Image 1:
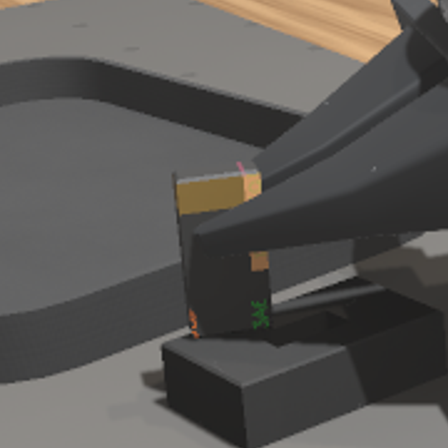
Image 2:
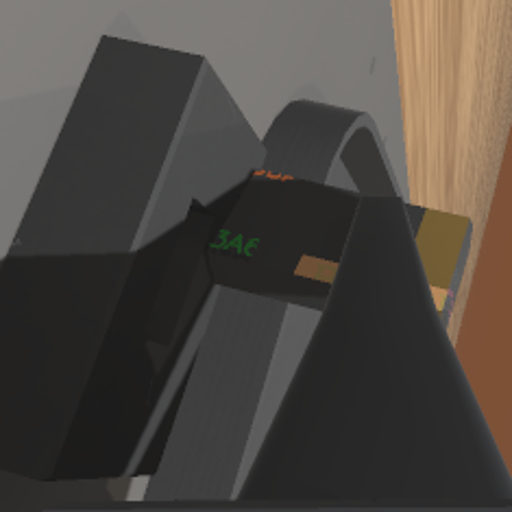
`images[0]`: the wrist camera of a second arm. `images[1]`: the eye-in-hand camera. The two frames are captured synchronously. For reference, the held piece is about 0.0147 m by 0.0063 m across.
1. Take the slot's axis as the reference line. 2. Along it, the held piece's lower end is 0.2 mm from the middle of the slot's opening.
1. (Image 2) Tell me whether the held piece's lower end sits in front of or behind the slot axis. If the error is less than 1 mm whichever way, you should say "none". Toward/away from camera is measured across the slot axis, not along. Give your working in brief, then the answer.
Image 2: leading end at (232,223), slot at (180,272)
Image 1: leading end at (231,327), slot at (302,328)
Let g be the gap along the axis, d the offset away from image 2's camera, and s the offset downward in image 2
s ≈ -7.2 mm
In image 2 it looks 4.4 mm out along the axis: 0.92 g + 0.4 d + 0.02 s = 4.4
In image 1 it looks -12.7 mm across the axis (right is positive): -0.69 d + 0.73 s = -12.7
Solving: g = 0.2 mm, d = 10.8 mm
Answer: Behind
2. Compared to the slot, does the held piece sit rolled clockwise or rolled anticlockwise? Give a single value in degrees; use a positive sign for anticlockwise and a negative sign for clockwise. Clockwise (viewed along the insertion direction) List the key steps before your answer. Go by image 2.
Across its leading end, its midline runs from (209,263) to (253,187)
Matched to the slot, that would run from (215,274) to (249,175)
So it's rolled about 25° clockwise
Answer: -25
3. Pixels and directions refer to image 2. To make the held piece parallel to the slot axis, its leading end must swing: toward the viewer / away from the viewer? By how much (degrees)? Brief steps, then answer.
Leading end at (232,223)
20 mm back along its center line: (381,260)
If it were straight, that would be at (381,260)
The difference has a component of 0.3 px toward the viewer
At about 1.38 px/mm, that's 0.3 / 1.38 = 0.2 mm
Its tail end leans asin(0.2 / 20) = 1° that way, so its leading end points away from the viewer
Answer: Toward, 1°
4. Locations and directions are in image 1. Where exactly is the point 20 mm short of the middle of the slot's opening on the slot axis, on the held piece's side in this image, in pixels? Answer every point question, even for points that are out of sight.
(292,223)
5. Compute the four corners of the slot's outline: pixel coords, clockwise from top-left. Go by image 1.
(253,335), (326,310), (351,321), (277,347)
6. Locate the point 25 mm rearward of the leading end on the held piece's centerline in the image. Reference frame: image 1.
(218,196)
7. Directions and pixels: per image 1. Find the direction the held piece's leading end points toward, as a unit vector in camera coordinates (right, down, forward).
[0.06, 0.93, 0.35]
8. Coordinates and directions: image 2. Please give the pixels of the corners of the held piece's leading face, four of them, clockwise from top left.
(251,174), (255,200), (212,276), (205,250)
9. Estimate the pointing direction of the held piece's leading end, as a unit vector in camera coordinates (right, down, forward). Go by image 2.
[-0.96, -0.22, 0.17]
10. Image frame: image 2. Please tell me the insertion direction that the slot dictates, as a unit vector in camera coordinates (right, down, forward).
[-0.96, -0.22, 0.15]
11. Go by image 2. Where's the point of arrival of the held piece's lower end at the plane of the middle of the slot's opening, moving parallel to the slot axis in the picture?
(231,223)
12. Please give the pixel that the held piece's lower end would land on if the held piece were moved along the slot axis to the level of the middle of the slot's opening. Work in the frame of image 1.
(231,328)
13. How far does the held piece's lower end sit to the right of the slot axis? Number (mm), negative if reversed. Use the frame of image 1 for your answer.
-12.6
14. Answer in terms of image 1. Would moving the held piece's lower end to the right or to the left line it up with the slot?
Right
